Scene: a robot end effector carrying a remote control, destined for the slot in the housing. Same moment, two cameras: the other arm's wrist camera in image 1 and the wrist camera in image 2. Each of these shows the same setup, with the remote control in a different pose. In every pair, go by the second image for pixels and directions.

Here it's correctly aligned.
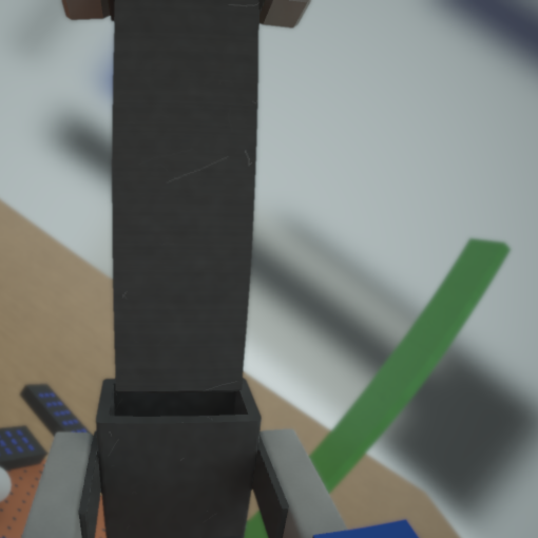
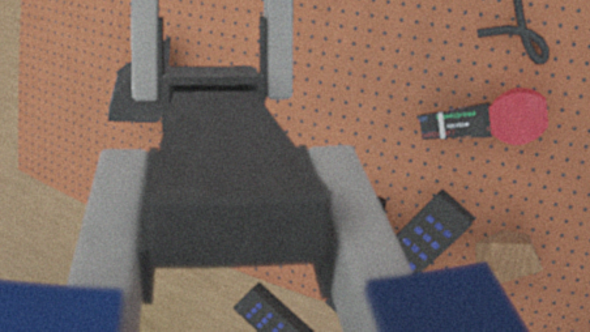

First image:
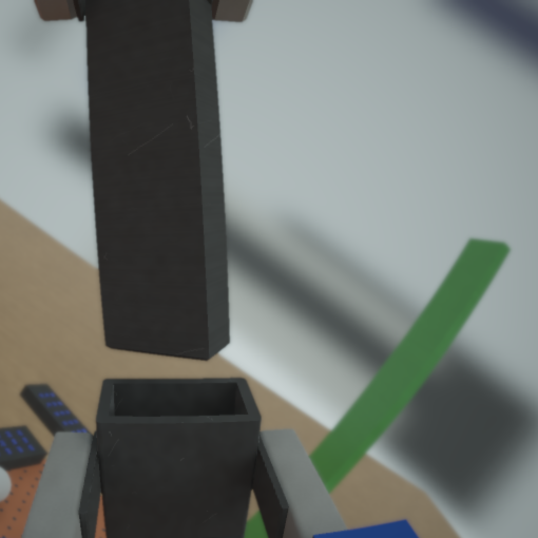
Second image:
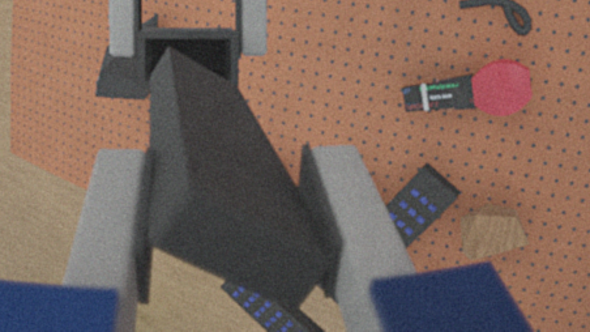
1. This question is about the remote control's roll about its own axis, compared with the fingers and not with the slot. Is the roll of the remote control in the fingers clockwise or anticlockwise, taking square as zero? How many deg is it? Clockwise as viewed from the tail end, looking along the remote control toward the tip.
clockwise, 32°
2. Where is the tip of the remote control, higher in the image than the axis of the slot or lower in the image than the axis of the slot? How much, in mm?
lower, 7.1 mm
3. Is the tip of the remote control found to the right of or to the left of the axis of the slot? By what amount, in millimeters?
right, 2.6 mm
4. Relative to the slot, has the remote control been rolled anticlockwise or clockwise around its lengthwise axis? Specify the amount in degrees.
clockwise, 32°
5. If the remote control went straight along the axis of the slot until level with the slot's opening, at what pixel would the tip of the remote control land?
x=194, y=77

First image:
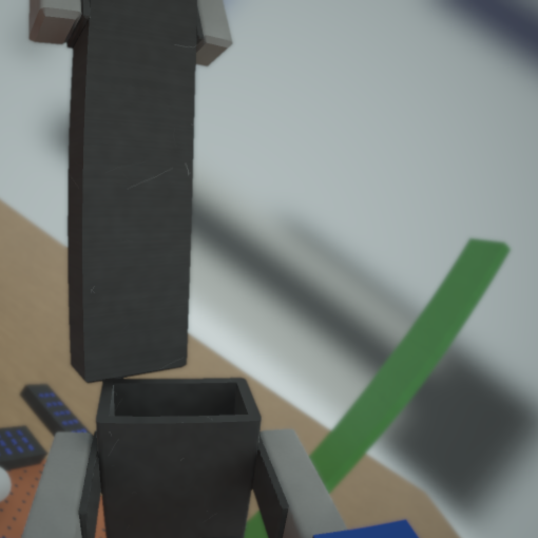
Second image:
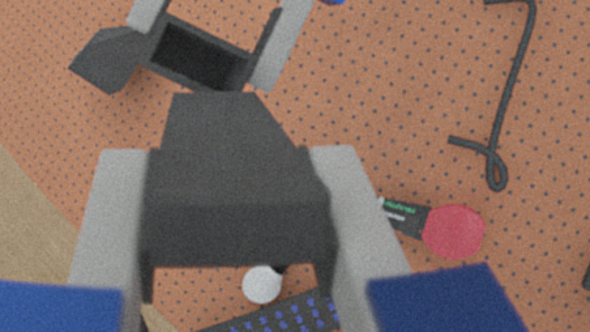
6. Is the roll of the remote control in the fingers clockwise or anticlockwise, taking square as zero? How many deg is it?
0°
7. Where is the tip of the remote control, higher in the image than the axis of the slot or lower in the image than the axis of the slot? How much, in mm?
lower, 18.4 mm
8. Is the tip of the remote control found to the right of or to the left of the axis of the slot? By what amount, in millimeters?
right, 5.8 mm
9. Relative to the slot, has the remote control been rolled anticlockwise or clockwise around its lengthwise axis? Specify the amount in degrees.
anticlockwise, 26°
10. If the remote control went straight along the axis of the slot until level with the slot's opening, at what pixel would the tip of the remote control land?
x=213, y=107

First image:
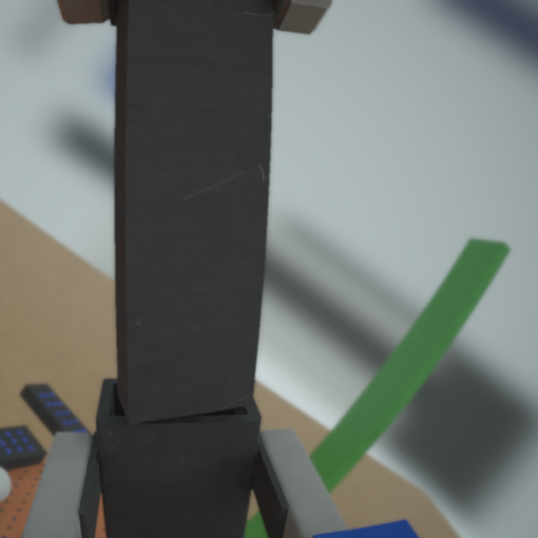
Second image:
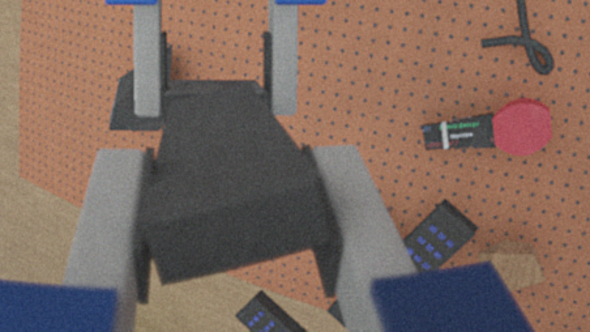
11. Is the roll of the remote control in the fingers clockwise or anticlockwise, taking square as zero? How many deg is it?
anticlockwise, 14°
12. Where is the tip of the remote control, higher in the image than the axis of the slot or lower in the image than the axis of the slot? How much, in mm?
higher, 6.3 mm
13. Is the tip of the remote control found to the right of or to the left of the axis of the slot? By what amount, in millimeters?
left, 1.4 mm
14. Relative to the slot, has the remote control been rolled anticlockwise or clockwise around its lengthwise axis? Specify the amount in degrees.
anticlockwise, 14°
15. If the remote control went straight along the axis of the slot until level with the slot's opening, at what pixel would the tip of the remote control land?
x=213, y=107
